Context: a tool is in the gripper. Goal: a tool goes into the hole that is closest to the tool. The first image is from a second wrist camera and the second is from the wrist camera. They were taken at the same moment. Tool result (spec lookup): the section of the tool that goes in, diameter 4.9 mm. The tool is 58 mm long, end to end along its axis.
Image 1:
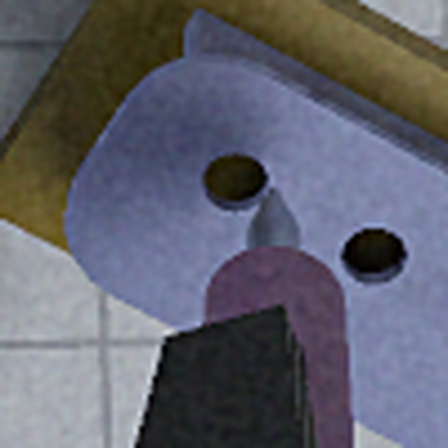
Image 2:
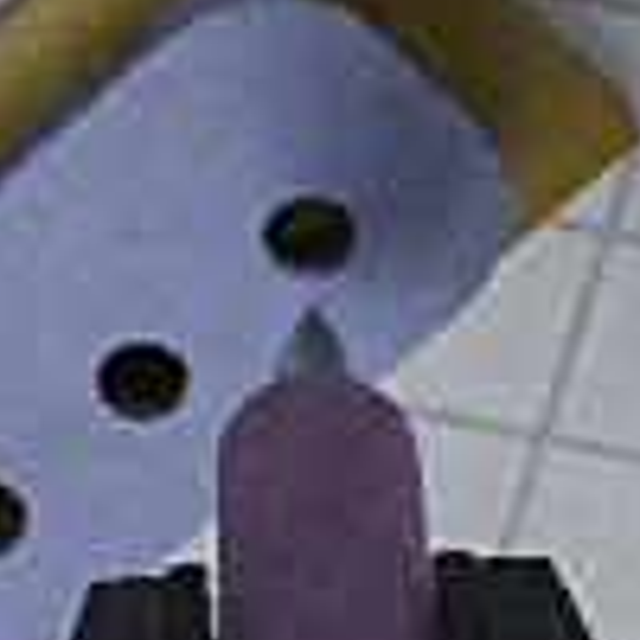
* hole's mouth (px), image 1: (235, 182)
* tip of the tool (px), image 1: (273, 189)
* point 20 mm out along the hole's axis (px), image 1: (241, 304)
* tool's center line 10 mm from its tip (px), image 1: (274, 250)
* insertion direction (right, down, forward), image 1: [0.01, -0.33, 0.95]
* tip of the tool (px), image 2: (312, 309)
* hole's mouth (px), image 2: (309, 238)
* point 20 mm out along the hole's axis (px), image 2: (321, 409)
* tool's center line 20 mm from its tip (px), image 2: (319, 478)
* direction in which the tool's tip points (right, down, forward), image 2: [0.02, -0.29, 0.96]
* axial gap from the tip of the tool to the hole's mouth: 2.9 mm
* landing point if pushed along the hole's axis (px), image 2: (310, 286)
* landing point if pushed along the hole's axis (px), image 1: (272, 173)
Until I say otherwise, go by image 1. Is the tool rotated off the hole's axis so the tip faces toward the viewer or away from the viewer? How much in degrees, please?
1 degree toward
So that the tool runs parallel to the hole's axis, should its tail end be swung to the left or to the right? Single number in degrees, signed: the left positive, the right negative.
-2
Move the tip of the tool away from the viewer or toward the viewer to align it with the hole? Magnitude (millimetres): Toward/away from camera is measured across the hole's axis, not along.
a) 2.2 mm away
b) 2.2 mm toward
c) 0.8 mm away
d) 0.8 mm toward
c
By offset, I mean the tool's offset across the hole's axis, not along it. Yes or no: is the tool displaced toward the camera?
Yes
